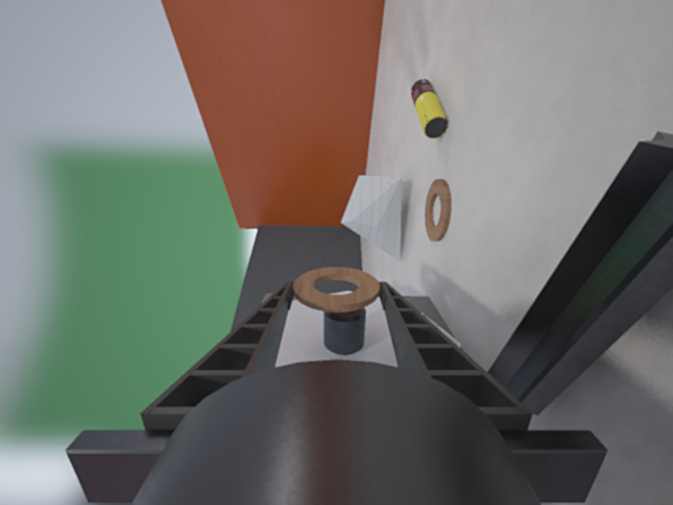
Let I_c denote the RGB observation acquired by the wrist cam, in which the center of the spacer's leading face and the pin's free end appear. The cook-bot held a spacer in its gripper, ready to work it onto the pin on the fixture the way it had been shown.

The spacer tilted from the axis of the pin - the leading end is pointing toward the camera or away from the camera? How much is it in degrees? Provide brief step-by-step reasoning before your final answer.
If it were straight, the spacer would be seen about 63° from end-on
It's seen about 63° from end-on
Its tail end leans 63 - 63 = 0°
Answer: 0°
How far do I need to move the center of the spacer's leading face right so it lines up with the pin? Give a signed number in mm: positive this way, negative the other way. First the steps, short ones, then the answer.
Leading end at (336, 290), pin at (344, 307)
Gap along the axis ≈ 11.5 mm
Pushed straight on, it lands at (336, 307)
Its miss has a component of 8.8 px left
Scale that way ≈ 1.69 px/mm
Offset = 8.8 / 1.69 = 5.2 mm
Answer: 5.2
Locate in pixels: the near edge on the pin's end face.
(344, 317)
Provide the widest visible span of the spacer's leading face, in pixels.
86
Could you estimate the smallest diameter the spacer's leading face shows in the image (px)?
40
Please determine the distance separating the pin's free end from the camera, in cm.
17.3 cm
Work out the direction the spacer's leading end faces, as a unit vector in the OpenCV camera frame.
[0.00, 0.94, 0.34]
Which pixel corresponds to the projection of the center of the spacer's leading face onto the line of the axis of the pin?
(345, 289)
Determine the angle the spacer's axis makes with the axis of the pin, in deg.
1
